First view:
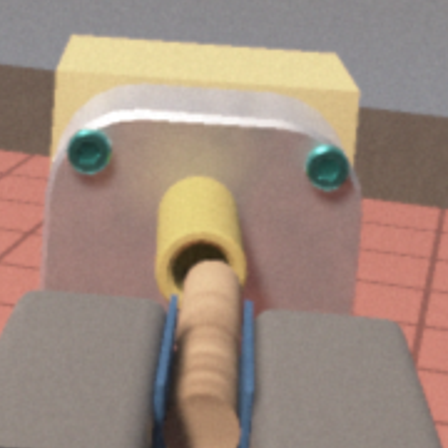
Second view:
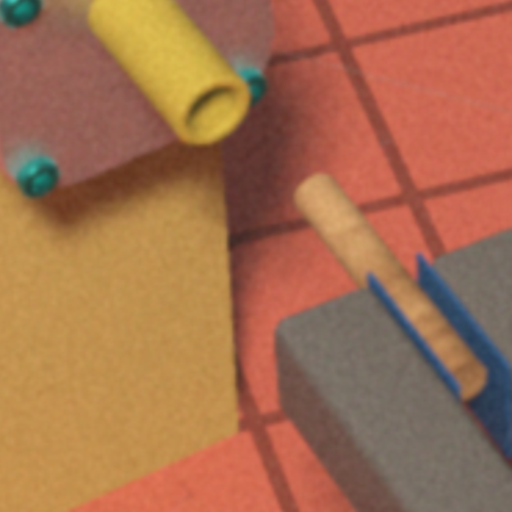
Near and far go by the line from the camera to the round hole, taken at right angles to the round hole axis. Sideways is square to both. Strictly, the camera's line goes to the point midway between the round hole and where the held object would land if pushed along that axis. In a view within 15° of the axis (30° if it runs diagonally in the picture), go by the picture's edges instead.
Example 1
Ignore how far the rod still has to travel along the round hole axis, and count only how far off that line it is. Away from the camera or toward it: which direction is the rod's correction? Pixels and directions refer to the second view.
Away from the camera.
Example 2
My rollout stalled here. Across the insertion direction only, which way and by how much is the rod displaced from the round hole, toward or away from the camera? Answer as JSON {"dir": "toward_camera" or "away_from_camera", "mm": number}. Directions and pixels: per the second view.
{"dir": "toward_camera", "mm": 6}
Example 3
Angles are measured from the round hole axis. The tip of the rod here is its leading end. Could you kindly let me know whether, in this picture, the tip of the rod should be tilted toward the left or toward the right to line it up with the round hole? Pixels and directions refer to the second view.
The tip should be tilted toward the left.
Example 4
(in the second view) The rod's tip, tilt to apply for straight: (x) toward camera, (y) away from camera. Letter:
x
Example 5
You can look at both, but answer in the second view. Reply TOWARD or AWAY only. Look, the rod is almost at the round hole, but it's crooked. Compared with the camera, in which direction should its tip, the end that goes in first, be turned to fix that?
TOWARD
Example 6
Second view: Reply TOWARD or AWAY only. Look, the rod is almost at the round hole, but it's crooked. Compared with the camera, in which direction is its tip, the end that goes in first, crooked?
AWAY
